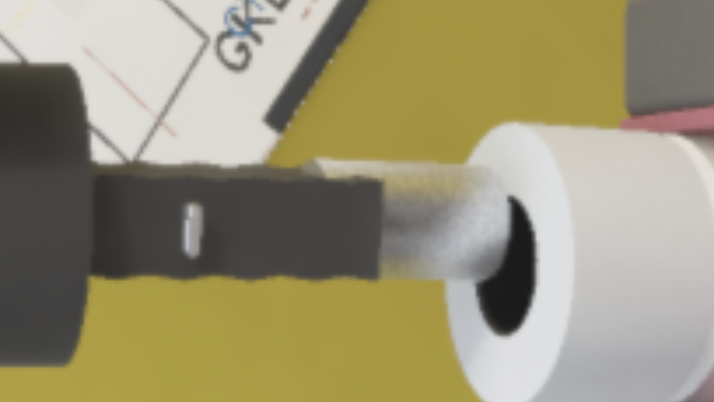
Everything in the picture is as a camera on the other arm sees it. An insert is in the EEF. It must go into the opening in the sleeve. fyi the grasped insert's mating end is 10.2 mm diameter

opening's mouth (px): (504, 266)
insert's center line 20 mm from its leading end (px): (268, 218)
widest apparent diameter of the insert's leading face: 110 px
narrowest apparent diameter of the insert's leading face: 47 px
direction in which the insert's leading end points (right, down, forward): [0.96, 0.01, 0.27]
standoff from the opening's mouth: 2 mm
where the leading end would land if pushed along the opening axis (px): (503, 223)
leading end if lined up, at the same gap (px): (486, 265)
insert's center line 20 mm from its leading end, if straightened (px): (269, 215)

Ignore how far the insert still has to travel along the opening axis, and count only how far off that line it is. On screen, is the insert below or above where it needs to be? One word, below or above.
above

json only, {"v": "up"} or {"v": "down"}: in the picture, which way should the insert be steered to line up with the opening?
{"v": "down"}
